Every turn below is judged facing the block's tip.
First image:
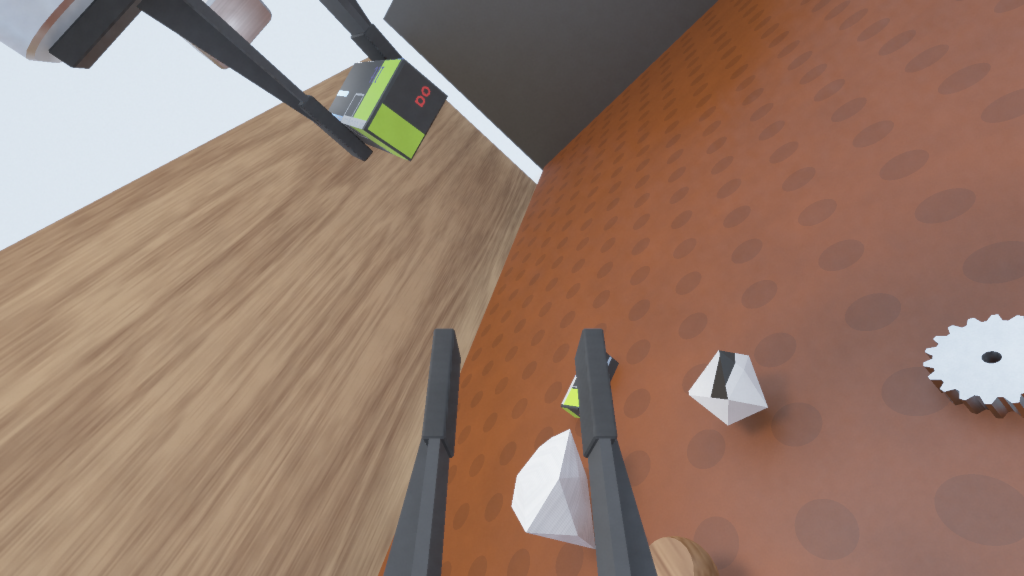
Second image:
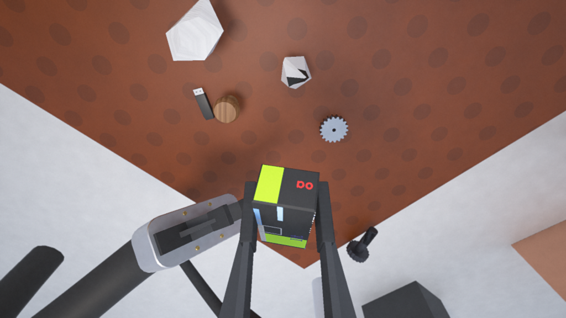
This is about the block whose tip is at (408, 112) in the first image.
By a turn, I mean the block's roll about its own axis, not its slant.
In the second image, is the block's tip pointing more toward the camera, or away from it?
away
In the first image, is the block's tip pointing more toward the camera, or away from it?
toward
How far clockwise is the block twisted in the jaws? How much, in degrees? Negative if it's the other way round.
-9.8
